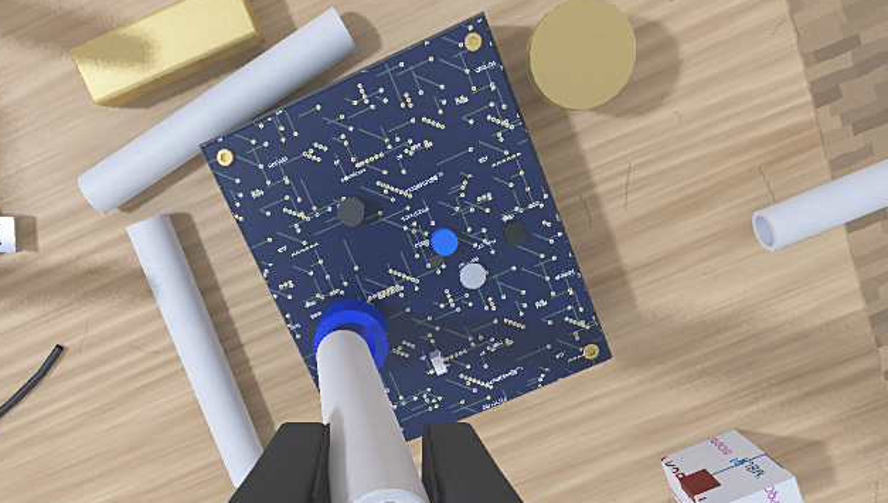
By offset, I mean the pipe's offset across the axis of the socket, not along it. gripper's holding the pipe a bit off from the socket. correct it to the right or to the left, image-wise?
to the right
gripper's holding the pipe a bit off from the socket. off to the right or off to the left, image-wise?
to the left
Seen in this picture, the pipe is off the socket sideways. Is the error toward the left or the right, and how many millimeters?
Toward the left, 2 mm
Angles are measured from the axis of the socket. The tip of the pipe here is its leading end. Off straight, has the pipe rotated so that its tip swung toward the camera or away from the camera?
Away from the camera
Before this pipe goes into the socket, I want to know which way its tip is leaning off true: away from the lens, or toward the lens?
Away from the lens
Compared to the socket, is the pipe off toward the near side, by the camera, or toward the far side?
Toward the near side, 1 mm.
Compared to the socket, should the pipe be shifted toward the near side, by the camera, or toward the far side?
Toward the far side, 1 mm.
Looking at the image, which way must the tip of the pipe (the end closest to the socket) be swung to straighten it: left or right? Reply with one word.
right
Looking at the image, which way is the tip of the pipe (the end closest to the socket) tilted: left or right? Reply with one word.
left
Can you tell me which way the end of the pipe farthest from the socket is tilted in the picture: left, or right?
Right
